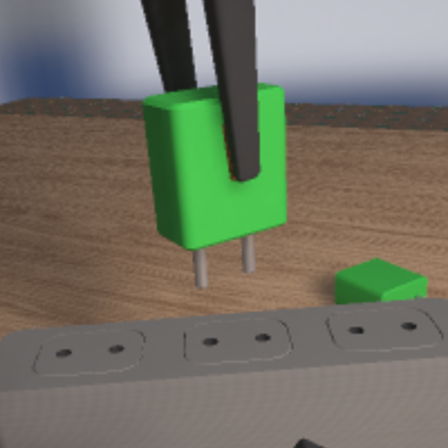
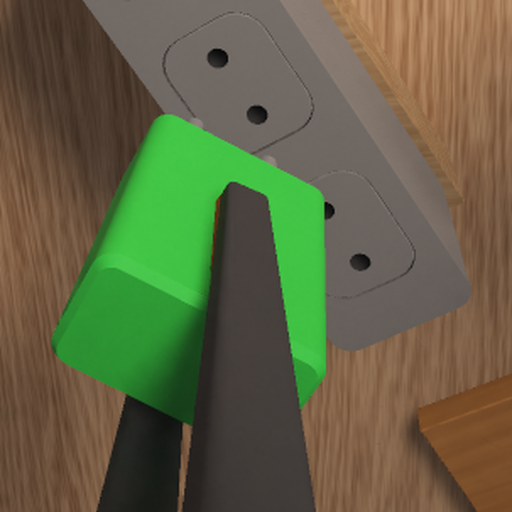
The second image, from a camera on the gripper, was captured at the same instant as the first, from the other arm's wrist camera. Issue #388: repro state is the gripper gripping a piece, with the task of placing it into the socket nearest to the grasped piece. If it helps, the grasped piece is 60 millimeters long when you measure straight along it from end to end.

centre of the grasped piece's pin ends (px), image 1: [226, 279]
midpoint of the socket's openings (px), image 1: [236, 339]
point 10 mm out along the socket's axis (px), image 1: [234, 315]
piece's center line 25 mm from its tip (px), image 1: [221, 207]
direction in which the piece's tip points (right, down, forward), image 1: [0.07, 0.86, 0.50]
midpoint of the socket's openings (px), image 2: [237, 86]
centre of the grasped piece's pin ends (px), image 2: [231, 143]
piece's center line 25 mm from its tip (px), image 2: [216, 213]
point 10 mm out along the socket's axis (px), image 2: [233, 105]
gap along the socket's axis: 24.0 mm
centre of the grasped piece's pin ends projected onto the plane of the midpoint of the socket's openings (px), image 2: [241, 93]
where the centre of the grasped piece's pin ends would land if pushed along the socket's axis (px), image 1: [230, 340]
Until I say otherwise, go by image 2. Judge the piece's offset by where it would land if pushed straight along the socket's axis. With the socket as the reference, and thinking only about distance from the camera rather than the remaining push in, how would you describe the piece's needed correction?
Closer to the camera
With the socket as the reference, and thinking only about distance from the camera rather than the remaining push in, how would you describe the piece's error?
Further from the camera than the target
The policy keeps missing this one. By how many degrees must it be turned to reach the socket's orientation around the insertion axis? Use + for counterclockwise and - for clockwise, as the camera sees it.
-30°
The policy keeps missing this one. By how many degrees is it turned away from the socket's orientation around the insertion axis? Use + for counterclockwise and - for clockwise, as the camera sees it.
30°
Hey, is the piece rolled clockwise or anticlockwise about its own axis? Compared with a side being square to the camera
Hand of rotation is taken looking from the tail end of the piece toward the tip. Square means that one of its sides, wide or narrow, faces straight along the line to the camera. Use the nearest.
clockwise
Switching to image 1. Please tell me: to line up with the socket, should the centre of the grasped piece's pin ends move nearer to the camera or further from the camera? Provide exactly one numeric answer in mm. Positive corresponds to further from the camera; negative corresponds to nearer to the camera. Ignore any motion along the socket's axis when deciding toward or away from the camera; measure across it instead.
-0.1
